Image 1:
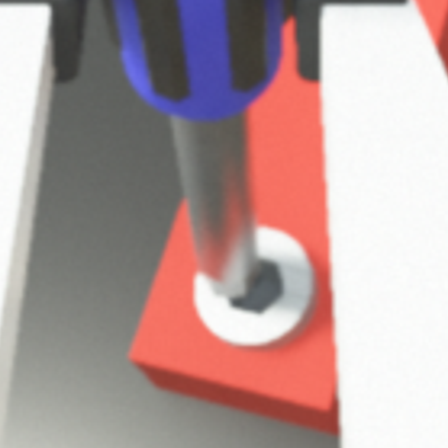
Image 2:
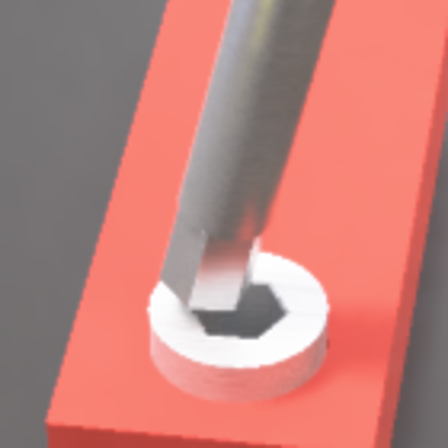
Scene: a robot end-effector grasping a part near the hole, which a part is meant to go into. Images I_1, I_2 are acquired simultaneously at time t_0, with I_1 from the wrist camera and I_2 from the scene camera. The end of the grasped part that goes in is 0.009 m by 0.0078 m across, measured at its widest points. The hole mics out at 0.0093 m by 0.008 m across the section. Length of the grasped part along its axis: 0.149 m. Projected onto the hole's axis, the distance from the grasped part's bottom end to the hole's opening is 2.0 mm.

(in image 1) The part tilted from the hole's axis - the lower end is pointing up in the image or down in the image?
Up
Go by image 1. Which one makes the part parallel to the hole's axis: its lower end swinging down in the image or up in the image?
Down
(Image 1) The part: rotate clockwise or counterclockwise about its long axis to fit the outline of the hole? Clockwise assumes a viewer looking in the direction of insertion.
Clockwise
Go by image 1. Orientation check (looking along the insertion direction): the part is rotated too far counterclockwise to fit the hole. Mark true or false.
True
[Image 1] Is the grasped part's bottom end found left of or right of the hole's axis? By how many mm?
Left, 3 mm
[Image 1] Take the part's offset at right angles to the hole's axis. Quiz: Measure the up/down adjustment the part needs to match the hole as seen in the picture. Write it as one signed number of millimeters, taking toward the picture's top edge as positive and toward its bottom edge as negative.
-2 mm
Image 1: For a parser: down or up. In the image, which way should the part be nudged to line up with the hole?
down
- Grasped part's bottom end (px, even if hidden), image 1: (229, 270)
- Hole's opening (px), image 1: (253, 284)
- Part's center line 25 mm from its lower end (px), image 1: (223, 219)
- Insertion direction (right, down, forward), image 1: [0.23, 0.51, 0.83]
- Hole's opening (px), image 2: (238, 308)
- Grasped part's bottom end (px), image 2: (203, 284)
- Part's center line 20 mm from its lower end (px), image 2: (248, 127)
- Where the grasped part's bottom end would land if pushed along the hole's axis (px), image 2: (203, 300)
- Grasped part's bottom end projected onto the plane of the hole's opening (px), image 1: (232, 275)
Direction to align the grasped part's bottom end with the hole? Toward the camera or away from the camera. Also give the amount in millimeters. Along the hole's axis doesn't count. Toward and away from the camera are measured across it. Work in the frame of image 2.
Toward, 1 mm
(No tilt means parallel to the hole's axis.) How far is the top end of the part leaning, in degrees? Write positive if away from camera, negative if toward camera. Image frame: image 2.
-3°
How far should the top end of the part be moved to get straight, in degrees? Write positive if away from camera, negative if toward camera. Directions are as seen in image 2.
+3°
